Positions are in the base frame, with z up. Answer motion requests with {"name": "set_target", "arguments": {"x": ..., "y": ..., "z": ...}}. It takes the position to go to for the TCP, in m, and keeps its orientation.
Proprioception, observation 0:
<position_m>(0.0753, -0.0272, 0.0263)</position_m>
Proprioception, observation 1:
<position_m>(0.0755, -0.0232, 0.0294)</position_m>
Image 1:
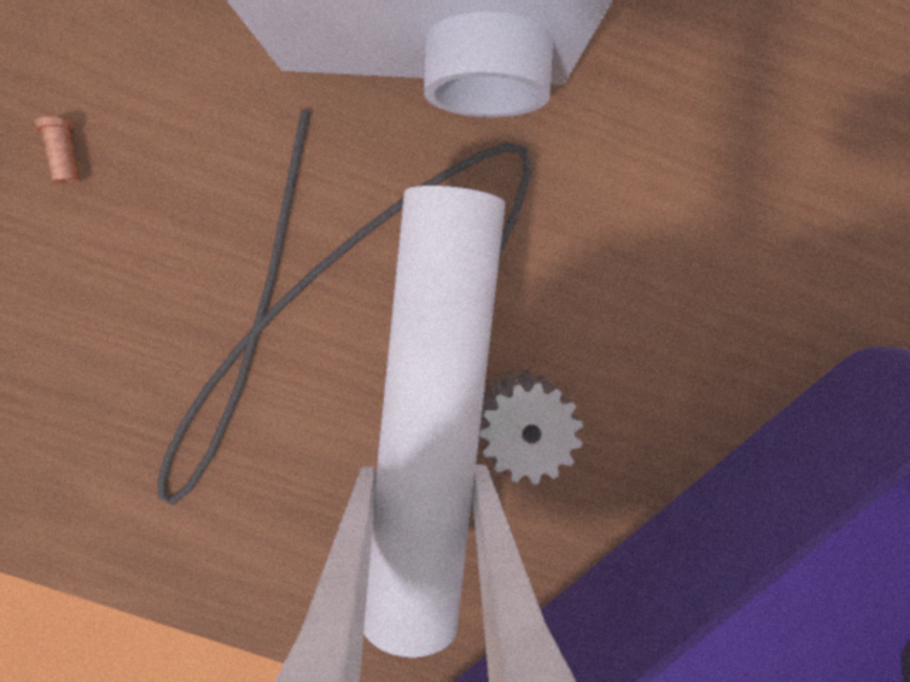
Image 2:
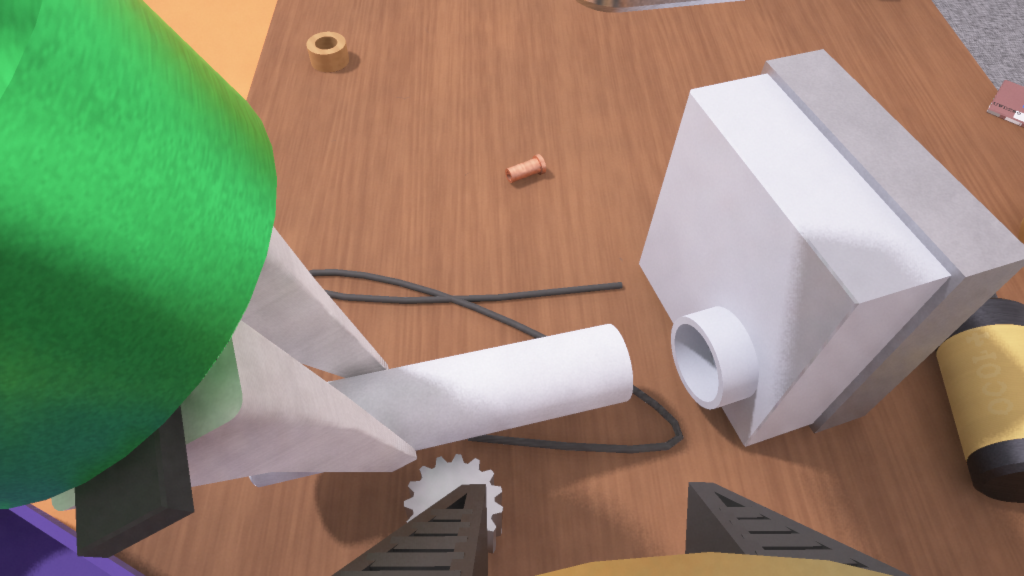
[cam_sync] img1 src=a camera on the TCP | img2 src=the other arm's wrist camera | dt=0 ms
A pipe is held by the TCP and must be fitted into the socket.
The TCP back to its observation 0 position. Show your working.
Now at (0.0755, -0.0232, 0.0294)
Move by (-0.0002, -0.0040, -0.0031)
x: 0.0755 - 0.0002 = 0.0753
y: -0.0232 - 0.0040 = -0.0272
z: 0.0294 - 0.0031 = 0.0263
=> {"name": "set_target", "arguments": {"x": 0.0753, "y": -0.0272, "z": 0.0263}}
